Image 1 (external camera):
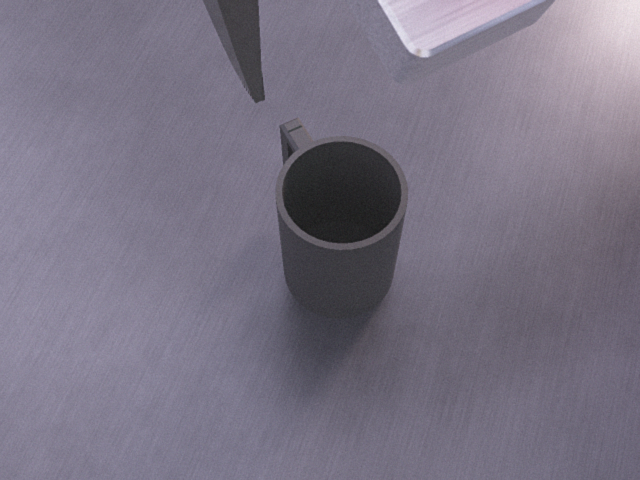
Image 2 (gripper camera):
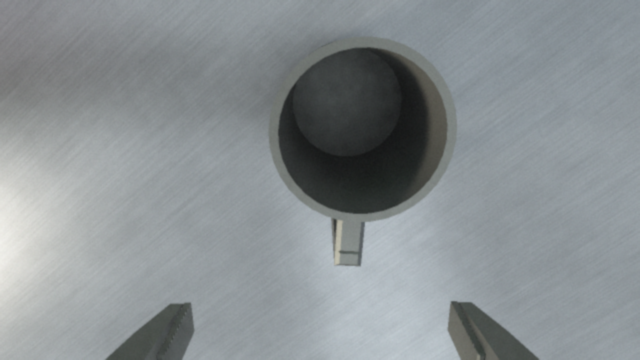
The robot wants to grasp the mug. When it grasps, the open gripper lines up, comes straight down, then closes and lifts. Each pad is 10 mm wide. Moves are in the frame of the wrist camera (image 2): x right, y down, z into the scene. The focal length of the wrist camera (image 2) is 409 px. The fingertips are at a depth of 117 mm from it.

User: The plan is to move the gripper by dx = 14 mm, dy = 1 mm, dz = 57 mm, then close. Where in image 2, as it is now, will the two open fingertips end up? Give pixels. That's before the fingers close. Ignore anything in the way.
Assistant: [266, 275] and [438, 274]

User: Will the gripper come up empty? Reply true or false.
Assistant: true

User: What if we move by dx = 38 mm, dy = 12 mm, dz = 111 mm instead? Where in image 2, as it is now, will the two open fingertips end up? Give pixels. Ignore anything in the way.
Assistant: [323, 270] and [454, 270]

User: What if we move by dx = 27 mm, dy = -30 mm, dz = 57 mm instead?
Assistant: [297, 202] and [469, 201]

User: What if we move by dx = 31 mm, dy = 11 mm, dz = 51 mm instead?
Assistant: [308, 301] and [486, 300]

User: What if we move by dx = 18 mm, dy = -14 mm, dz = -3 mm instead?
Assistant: [255, 268] and [518, 267]

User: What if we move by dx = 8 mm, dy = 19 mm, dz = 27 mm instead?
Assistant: [240, 344] and [448, 343]

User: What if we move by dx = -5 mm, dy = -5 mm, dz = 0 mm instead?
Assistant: [174, 297] and [429, 296]

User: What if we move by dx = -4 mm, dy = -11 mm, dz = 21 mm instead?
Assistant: [201, 264] and [417, 262]
